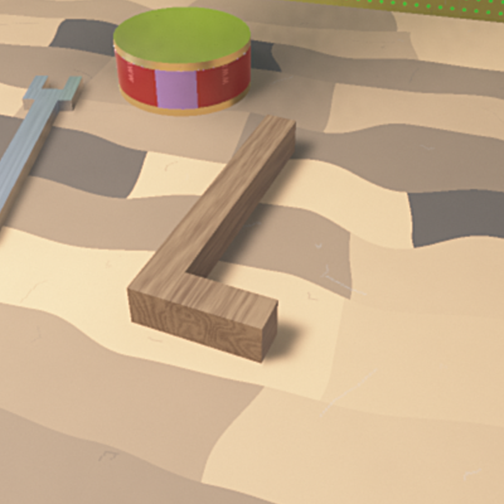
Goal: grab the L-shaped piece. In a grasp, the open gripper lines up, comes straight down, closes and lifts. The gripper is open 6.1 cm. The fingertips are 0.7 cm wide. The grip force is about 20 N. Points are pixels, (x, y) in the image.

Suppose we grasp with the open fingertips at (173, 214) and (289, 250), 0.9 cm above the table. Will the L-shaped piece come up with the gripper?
Yes
